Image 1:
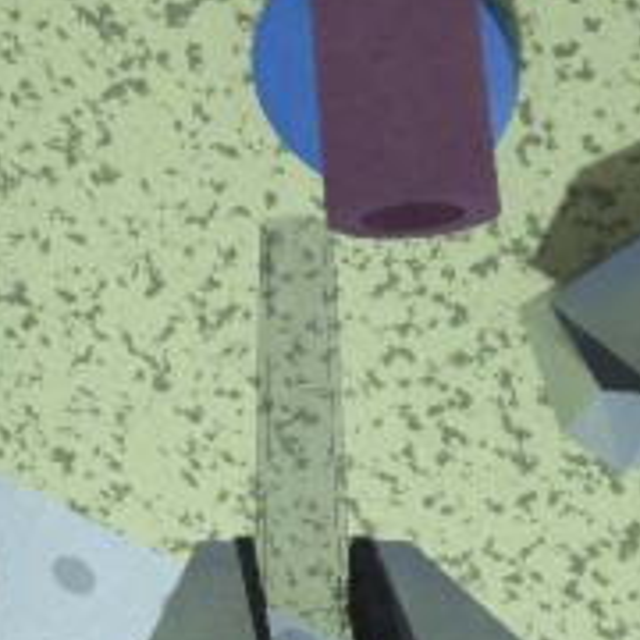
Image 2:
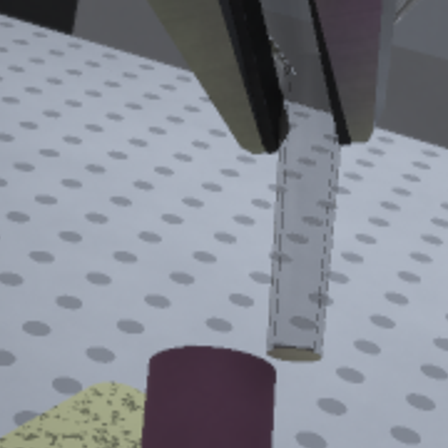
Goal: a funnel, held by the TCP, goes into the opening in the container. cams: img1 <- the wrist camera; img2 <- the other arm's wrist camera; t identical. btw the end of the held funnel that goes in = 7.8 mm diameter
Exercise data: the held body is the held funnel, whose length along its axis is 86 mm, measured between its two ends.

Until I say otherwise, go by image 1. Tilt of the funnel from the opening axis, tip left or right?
Right

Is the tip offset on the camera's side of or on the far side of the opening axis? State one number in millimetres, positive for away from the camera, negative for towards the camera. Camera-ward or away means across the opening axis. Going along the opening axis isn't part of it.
-2.5

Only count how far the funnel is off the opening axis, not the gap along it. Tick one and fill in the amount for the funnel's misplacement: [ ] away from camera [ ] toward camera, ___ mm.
Toward camera, 2.5 mm

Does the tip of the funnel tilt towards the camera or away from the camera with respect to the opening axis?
Away

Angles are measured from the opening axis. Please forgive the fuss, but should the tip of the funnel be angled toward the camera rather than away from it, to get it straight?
Yes
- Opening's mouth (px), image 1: (413, 217)
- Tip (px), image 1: (296, 227)
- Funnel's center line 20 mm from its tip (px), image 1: (300, 464)
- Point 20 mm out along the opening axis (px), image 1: (435, 453)
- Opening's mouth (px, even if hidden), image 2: (211, 368)
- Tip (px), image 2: (294, 355)
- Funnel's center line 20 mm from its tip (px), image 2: (306, 194)
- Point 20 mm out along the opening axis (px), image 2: (223, 219)
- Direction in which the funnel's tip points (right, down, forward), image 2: [-0.13, 0.95, -0.29]
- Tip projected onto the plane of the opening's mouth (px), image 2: (293, 362)
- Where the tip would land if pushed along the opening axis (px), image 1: (295, 218)

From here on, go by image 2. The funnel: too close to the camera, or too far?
Too close

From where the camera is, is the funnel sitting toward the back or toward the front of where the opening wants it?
front
